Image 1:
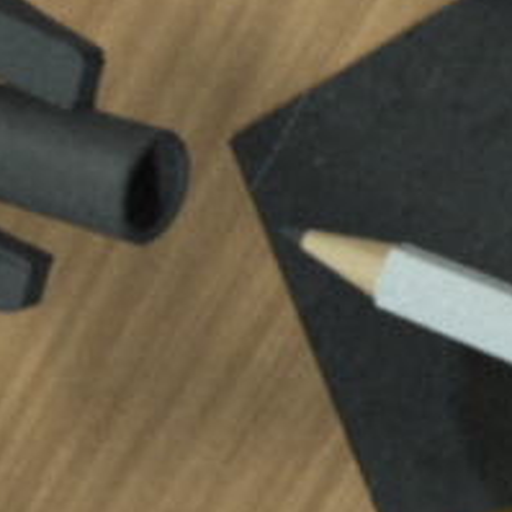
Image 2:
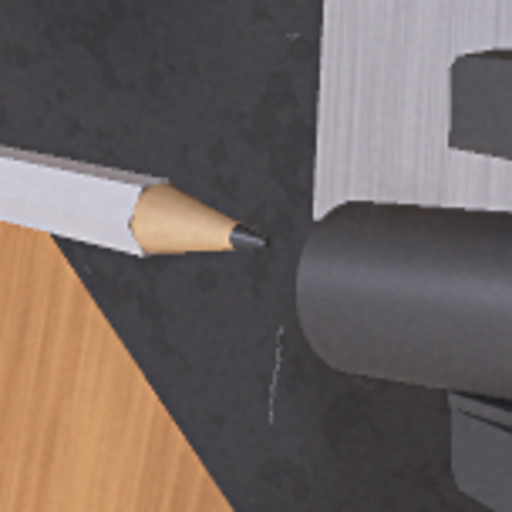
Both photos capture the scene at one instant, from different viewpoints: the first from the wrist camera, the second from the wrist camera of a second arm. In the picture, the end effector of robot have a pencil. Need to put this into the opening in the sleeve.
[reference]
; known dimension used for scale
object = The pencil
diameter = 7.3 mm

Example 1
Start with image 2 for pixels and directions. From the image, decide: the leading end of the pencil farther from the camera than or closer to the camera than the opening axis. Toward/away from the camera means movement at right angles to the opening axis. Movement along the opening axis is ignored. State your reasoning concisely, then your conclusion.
Image 2: leading end at (267, 243), opening at (352, 285)
Image 1: leading end at (280, 228), opening at (156, 188)
Let g be the gap along the axis, d the offset away from image 2's camera, and s the offset downward in image 2
s ≈ -2.6 mm
In image 2 it looks 7.4 mm out along the axis: 0.73 g - 0.68 d - 0.01 s = 7.4
In image 1 it looks 13.9 mm out along the axis: 0.84 g + 0.47 d - 0.28 s = 13.9
Solving: g = 13.6 mm, d = 3.7 mm
Answer: Farther
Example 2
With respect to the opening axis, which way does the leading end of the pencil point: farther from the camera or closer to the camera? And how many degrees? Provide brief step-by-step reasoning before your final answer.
Leading end at (267, 243)
30 mm back along its center line: (49, 193)
If it were straight, that would be at (50, 221)
The difference has a component of 5.6 px closer to the camera
At about 8.14 px/mm, that's 5.6 / 8.14 = 0.7 mm
Its rear end leans asin(0.7 / 30) = 1° that way, so its leading end points farther from the camera
Answer: Farther, 1°
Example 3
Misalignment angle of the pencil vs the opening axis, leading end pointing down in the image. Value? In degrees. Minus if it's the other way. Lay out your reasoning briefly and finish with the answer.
Leading end at (267, 243)
30 mm back along its center line: (49, 193)
If it were straight, that would be at (50, 221)
The difference has a component of 27.4 px up in the image
At about 10.52 px/mm, that's 27.4 / 10.52 = 2.6 mm
Its rear end leans asin(2.6 / 30) = 5° that way, so its leading end points down in the image
Answer: 5
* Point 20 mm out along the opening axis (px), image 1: (313, 235)
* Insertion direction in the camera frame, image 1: [-0.90, -0.22, 0.37]
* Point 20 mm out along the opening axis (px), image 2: (181, 264)
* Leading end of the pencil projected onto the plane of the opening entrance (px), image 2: (387, 255)
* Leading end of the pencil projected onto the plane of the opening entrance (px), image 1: (177, 197)
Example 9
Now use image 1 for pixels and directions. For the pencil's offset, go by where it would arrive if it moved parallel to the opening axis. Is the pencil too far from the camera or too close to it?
Too far from the camera, by 4.6 mm.
